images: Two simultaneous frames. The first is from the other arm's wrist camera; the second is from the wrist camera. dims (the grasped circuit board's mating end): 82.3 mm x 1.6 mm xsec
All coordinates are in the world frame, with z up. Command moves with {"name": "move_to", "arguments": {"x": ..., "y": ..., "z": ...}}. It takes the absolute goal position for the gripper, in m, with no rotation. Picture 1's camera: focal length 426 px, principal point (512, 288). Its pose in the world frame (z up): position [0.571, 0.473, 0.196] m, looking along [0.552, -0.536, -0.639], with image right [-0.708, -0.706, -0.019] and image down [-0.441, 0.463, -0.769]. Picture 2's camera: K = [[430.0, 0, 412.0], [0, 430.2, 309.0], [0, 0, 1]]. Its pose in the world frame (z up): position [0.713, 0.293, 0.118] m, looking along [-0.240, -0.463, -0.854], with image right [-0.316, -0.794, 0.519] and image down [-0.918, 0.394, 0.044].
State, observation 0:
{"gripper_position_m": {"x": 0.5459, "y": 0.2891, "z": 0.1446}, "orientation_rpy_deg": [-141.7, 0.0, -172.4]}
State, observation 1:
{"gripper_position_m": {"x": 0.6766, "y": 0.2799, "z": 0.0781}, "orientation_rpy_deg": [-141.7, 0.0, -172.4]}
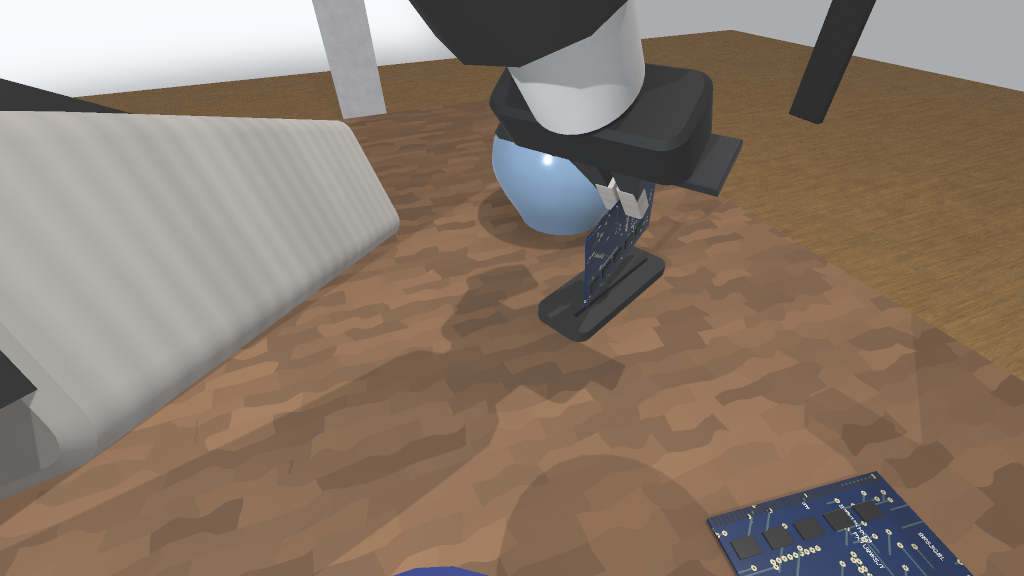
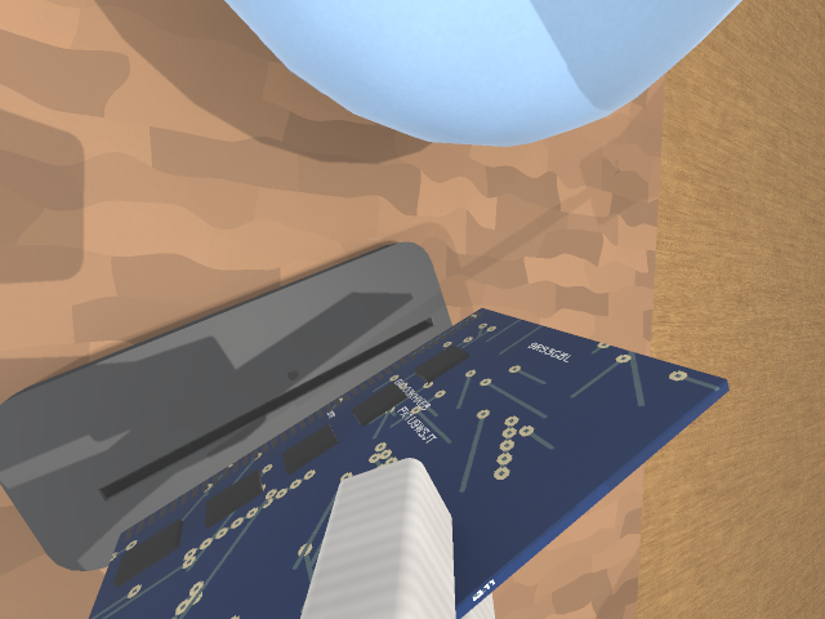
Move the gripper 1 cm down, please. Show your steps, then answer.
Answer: Now at {"x": 0.6766, "y": 0.2799, "z": 0.0781}
Move by {"x": 0.0000, "y": 0.0000, "z": -0.0100}
x: 0.6766 + 0.0000 = 0.6766
y: 0.2799 + 0.0000 = 0.2799
z: 0.0781 - 0.0100 = 0.0681
=> {"name": "move_to", "arguments": {"x": 0.6766, "y": 0.2799, "z": 0.0681}}
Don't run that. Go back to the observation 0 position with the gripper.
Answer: {"name": "move_to", "arguments": {"x": 0.5459, "y": 0.2891, "z": 0.1446}}
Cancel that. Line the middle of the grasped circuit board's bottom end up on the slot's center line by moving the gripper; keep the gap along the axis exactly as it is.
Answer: {"name": "move_to", "arguments": {"x": 0.6768, "y": 0.2801, "z": 0.0781}}
